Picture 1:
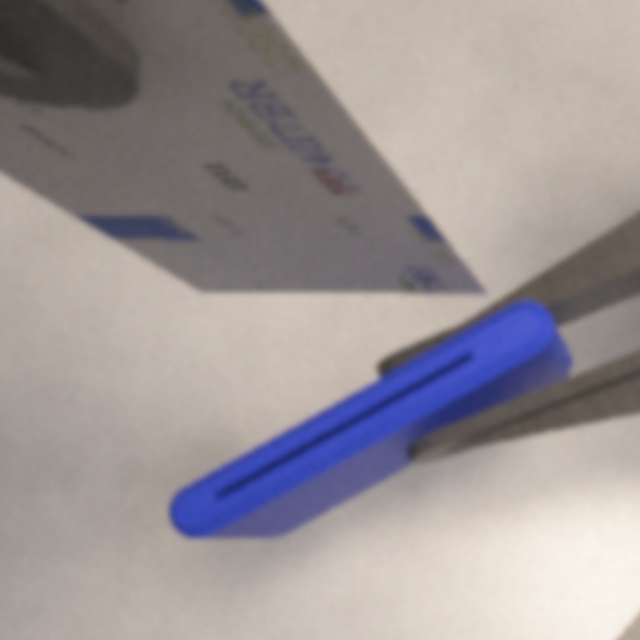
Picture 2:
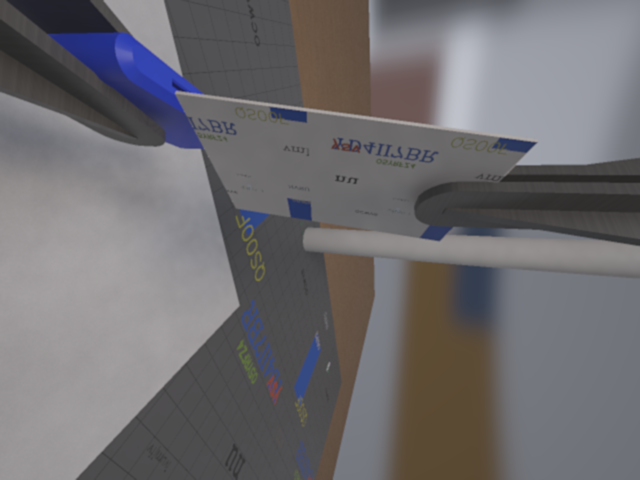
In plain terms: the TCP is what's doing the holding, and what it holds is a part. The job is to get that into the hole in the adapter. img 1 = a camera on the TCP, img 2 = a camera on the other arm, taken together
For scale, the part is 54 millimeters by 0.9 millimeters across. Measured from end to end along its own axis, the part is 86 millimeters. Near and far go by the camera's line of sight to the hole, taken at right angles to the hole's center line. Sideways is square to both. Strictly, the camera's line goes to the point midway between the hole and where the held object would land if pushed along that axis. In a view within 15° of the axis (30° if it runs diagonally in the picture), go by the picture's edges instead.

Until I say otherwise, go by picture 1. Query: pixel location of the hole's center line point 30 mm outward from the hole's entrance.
[271, 403]
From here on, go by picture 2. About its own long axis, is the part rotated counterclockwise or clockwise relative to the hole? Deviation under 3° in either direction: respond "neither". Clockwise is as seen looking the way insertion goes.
clockwise
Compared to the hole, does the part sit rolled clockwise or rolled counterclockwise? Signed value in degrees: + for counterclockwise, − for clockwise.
-31
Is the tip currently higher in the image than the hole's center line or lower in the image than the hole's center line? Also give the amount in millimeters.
lower, 16.3 mm
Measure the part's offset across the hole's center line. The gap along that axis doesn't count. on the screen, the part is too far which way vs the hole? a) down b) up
a
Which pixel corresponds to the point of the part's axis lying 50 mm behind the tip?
[361, 187]
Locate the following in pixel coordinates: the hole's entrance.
[219, 117]
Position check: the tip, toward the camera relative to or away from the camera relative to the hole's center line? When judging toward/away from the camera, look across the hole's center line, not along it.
toward
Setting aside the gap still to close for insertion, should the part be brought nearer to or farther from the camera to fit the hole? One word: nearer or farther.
farther
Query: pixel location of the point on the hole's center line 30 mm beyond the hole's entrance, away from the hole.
[297, 118]
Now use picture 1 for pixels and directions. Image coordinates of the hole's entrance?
[342, 426]
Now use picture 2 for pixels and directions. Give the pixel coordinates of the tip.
[213, 165]
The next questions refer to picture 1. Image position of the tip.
[344, 291]
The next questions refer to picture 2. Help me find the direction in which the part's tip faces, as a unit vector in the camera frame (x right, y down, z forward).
[-0.98, -0.16, 0.07]
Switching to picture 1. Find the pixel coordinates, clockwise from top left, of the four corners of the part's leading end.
[208, 288], [482, 290], [482, 294], [208, 292]
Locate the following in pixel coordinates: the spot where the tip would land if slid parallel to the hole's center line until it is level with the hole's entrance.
[353, 298]
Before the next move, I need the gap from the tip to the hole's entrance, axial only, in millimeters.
4.8 mm
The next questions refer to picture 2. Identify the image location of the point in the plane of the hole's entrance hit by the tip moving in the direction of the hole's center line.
[200, 164]
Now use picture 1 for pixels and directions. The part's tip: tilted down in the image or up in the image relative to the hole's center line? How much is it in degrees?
down, 2°
